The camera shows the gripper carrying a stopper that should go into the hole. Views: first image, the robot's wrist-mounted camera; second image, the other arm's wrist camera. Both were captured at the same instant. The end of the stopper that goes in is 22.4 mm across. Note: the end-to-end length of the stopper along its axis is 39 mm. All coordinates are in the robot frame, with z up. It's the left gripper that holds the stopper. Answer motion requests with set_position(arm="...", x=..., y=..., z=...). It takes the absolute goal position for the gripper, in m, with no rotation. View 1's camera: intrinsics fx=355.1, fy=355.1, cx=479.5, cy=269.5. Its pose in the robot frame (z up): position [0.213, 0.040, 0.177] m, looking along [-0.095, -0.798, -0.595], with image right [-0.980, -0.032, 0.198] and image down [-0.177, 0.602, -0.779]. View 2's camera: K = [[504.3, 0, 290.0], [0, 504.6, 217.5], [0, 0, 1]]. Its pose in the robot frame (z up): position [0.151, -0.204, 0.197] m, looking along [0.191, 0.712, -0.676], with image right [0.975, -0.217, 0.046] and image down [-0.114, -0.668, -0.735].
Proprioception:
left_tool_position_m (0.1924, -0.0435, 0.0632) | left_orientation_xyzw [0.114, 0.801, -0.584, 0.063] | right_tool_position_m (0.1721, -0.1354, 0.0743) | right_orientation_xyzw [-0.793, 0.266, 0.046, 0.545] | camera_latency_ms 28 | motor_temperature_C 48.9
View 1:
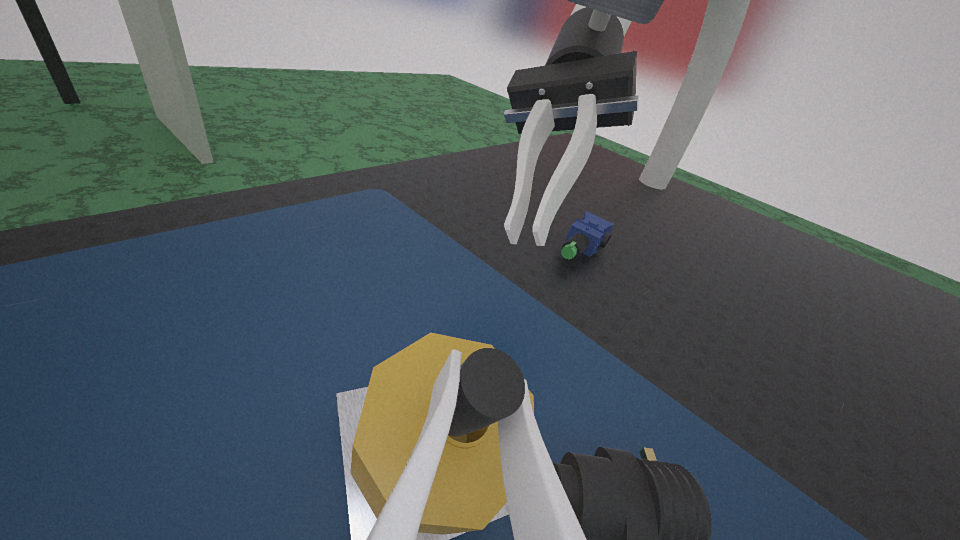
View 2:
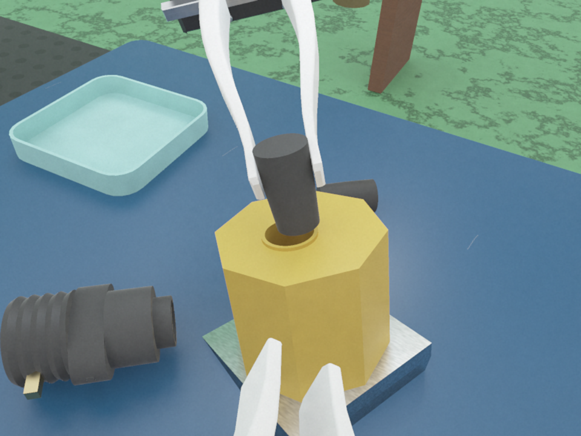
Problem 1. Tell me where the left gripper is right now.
(0.1924, -0.0435, 0.0632)
